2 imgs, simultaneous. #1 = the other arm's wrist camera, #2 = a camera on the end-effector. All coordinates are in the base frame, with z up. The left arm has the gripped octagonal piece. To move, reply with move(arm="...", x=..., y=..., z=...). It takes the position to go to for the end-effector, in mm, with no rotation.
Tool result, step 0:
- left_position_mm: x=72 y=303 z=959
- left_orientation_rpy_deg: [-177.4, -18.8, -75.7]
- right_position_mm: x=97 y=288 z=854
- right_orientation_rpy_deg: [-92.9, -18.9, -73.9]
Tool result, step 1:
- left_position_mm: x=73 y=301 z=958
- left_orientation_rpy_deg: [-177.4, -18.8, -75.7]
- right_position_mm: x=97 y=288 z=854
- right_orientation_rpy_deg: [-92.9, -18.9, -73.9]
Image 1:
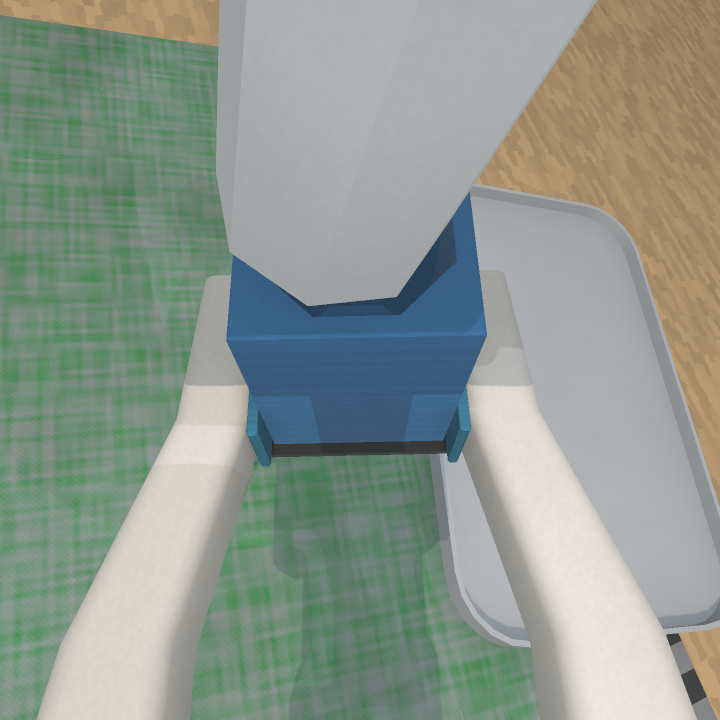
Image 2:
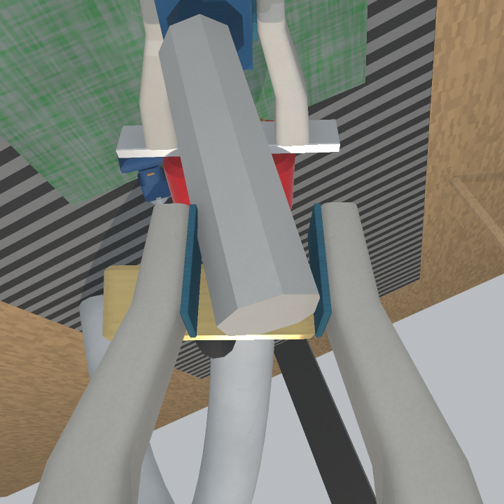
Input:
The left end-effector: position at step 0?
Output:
x=72 y=303 z=959
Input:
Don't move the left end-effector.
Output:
move(arm="left", x=73, y=301, z=958)
